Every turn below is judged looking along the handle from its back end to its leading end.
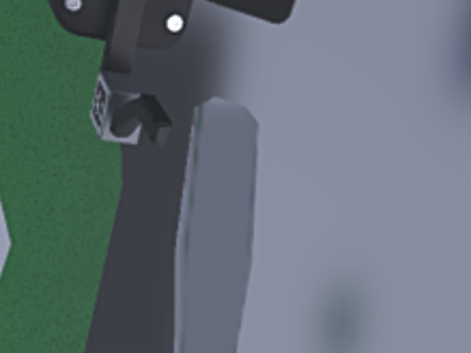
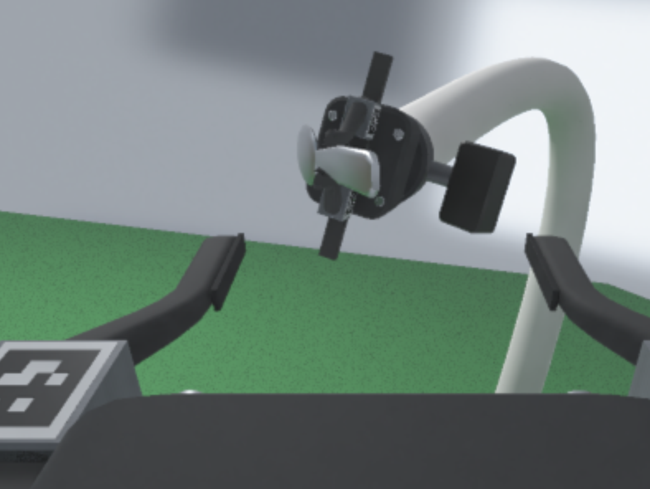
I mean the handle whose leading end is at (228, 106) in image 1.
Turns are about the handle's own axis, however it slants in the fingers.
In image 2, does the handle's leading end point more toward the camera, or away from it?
Toward
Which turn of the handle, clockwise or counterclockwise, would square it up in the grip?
Counterclockwise
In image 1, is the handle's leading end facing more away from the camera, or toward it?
Away
